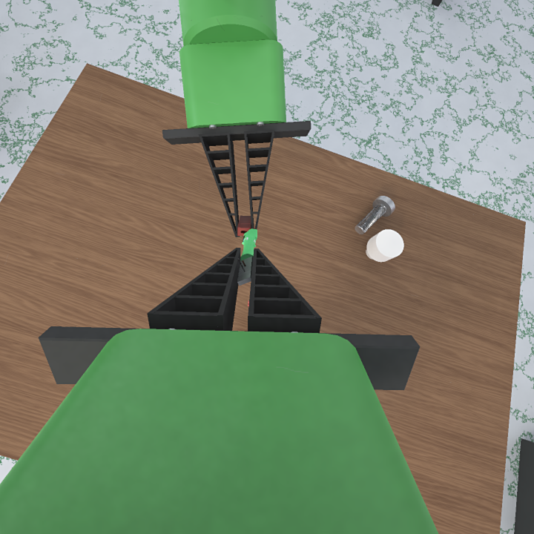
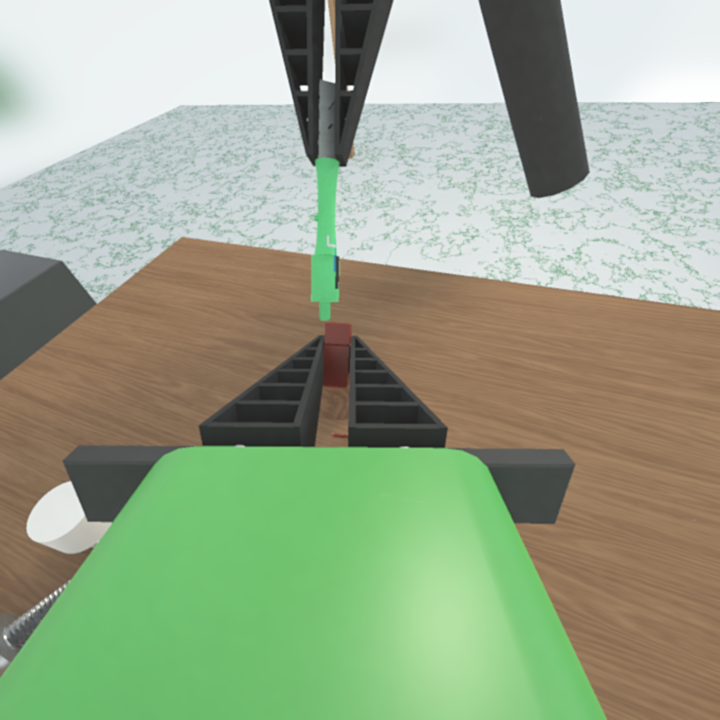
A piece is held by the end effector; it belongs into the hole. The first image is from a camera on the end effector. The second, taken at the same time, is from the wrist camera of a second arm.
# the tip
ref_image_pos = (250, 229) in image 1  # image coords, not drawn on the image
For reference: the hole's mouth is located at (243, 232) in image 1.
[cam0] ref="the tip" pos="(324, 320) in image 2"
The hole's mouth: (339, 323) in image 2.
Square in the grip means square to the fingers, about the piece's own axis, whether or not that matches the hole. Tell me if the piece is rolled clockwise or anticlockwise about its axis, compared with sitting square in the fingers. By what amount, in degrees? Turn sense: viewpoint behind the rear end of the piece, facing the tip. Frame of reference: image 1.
Unclear from this view: probably between 4° clockwise and 42° anticlockwise. I'd look again from closer, or from another side.
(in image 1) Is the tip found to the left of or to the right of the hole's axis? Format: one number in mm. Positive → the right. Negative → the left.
5.0
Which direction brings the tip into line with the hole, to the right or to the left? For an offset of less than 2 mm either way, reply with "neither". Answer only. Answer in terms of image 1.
left
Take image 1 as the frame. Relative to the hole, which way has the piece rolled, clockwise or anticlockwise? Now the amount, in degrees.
Unclear from this view: somewhere between 3° anticlockwise and 49° anticlockwise. I'd look again from closer, or from another side.
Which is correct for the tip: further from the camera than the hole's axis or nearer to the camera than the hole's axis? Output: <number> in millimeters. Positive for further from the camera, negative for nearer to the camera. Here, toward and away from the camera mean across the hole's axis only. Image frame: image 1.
-3.0
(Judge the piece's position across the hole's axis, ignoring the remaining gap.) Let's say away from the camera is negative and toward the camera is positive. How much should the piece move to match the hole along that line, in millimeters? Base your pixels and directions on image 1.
-3.0 mm
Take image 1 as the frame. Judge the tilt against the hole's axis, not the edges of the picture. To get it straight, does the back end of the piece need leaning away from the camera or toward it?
Away from the camera
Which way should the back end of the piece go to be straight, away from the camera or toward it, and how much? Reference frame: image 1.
Away from the camera, 7 degrees.
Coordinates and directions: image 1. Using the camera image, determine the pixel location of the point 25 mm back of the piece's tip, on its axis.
(249, 241)
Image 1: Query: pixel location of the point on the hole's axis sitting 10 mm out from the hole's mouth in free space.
(243, 237)
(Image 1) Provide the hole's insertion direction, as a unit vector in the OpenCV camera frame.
[0.00, -0.53, 0.85]
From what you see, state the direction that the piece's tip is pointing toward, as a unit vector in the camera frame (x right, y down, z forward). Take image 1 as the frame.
[-0.02, -0.43, 0.90]
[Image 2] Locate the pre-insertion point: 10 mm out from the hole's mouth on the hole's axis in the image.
(340, 297)
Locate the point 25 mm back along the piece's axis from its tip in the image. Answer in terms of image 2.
(325, 253)
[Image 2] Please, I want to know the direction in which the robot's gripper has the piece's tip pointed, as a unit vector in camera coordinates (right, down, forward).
[-0.03, 0.98, 0.19]
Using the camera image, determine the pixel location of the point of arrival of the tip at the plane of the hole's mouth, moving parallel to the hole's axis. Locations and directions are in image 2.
(324, 322)
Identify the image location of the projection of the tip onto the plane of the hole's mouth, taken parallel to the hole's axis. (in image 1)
(251, 229)
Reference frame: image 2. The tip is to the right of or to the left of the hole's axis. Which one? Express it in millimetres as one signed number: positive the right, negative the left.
-5.6
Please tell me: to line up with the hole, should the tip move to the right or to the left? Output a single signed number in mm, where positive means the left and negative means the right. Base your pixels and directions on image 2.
-5.6
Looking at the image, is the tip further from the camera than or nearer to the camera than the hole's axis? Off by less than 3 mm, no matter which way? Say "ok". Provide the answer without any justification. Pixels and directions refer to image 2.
ok
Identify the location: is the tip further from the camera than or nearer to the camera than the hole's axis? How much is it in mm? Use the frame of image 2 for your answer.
1.6 mm nearer
